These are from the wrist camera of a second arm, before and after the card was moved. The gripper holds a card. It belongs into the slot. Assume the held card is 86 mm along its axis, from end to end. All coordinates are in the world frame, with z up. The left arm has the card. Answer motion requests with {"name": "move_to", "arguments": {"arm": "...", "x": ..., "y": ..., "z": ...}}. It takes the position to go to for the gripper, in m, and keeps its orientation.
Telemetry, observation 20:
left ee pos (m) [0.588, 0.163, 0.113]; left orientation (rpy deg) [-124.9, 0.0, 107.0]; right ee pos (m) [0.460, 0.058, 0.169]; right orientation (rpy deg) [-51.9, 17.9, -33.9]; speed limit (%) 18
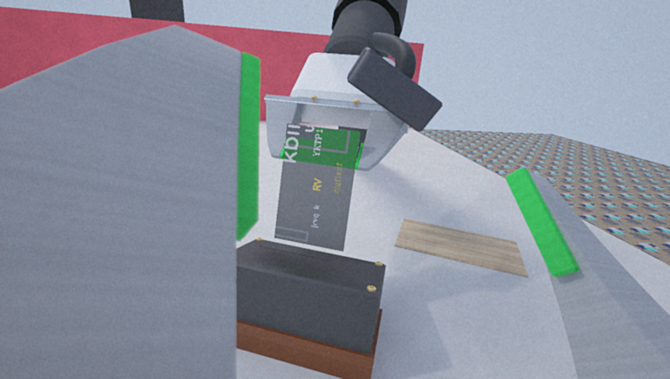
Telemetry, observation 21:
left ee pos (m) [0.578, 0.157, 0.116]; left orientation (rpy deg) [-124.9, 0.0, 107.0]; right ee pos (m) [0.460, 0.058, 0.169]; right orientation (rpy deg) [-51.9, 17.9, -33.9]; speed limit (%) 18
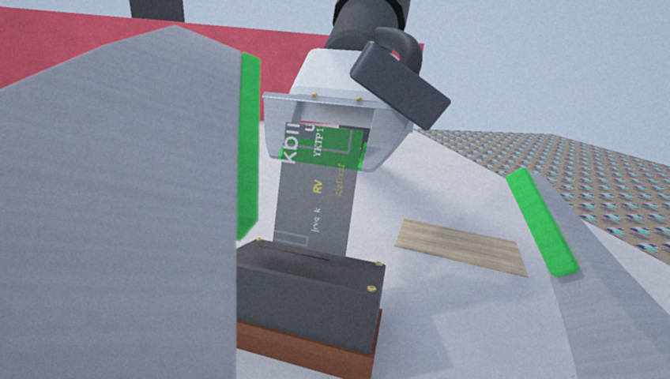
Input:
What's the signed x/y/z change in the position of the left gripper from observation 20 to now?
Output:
[-0.010, -0.006, 0.003]
